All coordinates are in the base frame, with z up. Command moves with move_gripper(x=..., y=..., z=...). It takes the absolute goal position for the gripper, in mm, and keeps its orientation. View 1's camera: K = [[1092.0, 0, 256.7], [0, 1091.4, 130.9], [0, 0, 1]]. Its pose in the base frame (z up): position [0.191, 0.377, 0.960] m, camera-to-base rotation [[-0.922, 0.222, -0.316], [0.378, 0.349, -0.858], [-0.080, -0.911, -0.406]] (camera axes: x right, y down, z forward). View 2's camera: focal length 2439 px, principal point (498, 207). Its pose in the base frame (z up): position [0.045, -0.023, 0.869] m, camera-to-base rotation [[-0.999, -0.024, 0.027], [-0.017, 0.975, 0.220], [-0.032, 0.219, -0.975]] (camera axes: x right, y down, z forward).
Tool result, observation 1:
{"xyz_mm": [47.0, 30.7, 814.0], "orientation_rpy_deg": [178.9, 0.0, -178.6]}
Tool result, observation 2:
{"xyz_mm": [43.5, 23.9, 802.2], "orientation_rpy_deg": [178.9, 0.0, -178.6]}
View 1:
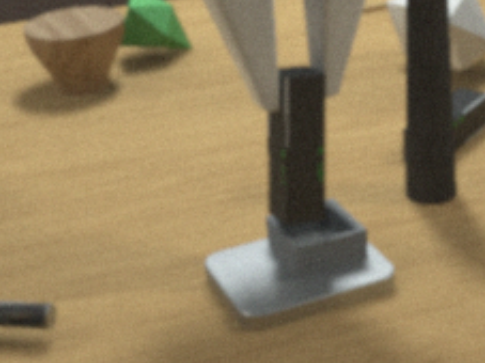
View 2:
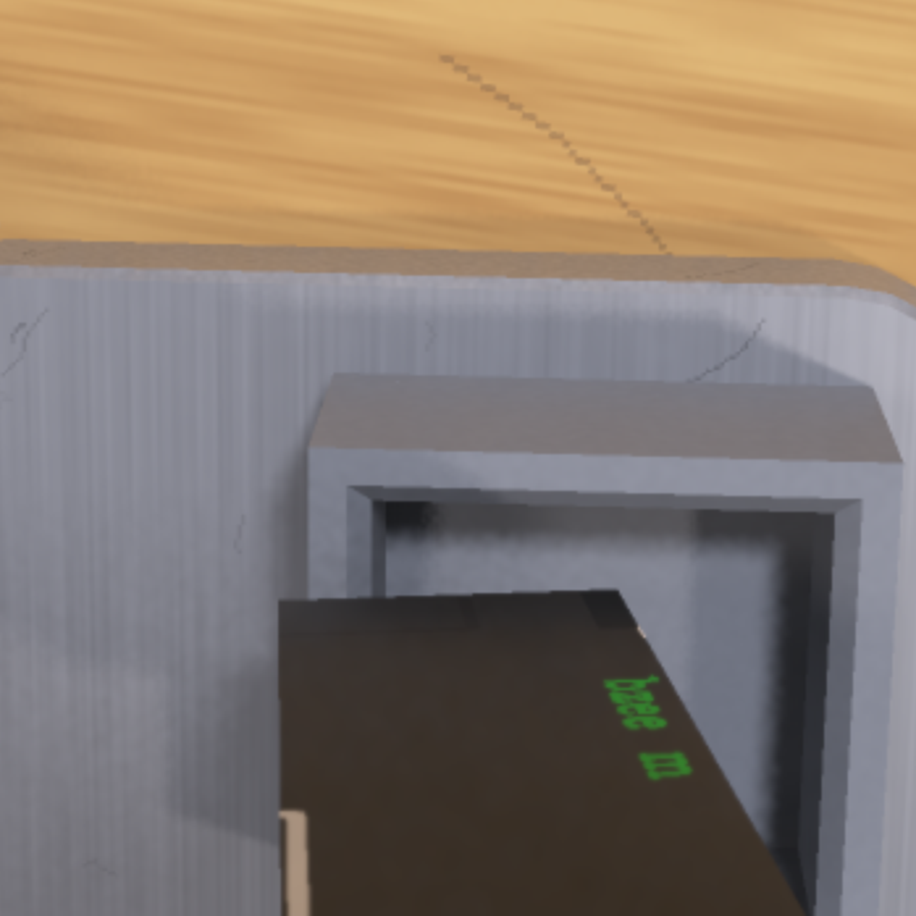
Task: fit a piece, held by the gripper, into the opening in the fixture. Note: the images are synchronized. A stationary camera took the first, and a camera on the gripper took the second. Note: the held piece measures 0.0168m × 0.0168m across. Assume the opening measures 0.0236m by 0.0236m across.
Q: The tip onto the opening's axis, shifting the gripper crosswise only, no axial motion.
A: move_gripper(x=36.1, y=24.2, z=802.2)
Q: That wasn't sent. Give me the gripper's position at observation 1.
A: [47.0, 30.7, 814.0]
